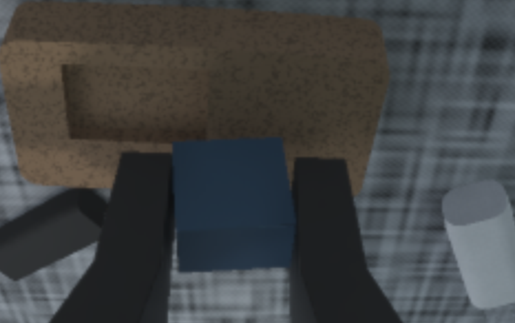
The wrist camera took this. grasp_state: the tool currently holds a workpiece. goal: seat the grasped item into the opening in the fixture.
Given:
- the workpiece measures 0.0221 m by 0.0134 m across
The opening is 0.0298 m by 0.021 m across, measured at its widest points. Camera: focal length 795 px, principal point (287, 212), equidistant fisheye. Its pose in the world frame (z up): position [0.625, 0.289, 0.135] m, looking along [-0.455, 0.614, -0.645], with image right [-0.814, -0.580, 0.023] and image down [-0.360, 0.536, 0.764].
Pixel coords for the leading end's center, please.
(226, 161)

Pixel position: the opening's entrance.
(135, 106)

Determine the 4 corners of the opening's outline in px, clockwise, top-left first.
(60, 63), (209, 70), (206, 145), (69, 139)

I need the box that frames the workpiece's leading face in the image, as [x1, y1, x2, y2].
[172, 136, 281, 185]

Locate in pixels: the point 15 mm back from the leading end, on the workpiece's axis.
(232, 217)

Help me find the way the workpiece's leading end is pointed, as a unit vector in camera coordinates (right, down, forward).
[-0.12, -0.77, 0.63]

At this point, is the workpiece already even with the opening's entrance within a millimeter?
No

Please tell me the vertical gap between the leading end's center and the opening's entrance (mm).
7

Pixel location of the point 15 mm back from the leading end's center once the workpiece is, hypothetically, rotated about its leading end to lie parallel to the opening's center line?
(224, 217)

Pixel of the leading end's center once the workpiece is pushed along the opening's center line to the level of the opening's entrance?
(227, 138)

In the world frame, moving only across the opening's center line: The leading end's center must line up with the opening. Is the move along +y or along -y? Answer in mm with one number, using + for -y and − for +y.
-3

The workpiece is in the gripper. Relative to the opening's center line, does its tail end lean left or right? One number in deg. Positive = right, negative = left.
+5.9

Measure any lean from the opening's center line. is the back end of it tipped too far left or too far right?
right

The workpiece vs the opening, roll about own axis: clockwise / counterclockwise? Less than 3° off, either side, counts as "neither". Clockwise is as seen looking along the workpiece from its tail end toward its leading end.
neither

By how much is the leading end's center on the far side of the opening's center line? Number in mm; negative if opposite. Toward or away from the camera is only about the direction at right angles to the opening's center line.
+7

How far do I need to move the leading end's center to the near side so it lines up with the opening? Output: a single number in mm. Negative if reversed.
+7

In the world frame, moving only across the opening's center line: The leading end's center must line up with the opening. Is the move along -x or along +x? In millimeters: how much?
21 mm +x

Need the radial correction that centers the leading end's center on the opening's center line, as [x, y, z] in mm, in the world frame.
[20.8, 2.6, 0.0]

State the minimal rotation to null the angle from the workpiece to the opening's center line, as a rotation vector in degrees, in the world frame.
[-3, 5, 0]

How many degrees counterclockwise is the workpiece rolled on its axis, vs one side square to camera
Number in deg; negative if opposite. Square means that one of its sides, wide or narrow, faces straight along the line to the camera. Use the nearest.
-4.9
